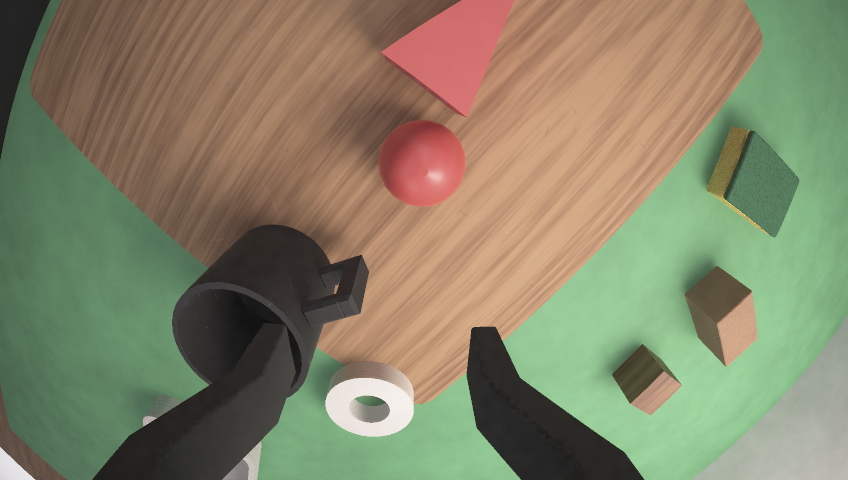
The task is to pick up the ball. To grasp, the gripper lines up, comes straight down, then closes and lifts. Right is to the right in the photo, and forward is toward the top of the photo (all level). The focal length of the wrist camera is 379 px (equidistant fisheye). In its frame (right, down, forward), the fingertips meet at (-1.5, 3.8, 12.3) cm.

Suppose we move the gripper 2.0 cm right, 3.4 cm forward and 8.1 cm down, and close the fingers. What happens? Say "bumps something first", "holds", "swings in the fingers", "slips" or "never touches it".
slips

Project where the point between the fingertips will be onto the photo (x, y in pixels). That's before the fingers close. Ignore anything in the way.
(426, 191)

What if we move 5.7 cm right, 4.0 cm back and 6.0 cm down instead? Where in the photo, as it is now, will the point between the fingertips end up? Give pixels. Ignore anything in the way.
(496, 338)

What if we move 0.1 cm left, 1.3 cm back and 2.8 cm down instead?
(383, 336)

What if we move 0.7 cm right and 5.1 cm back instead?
(403, 445)

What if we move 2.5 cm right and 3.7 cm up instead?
(464, 436)
